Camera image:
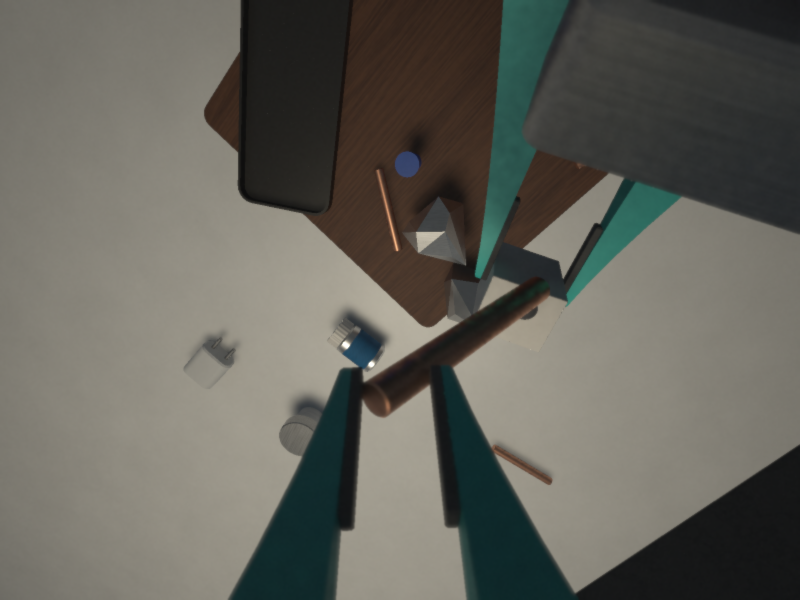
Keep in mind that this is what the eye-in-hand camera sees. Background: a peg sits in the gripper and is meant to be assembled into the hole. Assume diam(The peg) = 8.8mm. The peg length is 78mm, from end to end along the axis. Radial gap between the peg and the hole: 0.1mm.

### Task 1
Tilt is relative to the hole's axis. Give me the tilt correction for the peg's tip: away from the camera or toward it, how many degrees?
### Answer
Toward the camera, 9°
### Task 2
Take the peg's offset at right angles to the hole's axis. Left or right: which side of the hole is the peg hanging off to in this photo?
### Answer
right
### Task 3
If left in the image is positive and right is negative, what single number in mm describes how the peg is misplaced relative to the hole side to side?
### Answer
-5.0 mm
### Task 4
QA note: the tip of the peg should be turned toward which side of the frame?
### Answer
Left
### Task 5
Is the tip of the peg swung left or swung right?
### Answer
It's swung right.
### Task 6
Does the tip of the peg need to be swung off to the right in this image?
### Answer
No.
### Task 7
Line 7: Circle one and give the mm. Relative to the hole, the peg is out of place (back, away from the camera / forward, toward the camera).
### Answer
Forward, toward the camera, 9.4 mm
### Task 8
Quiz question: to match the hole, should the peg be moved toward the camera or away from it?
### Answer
Away from it
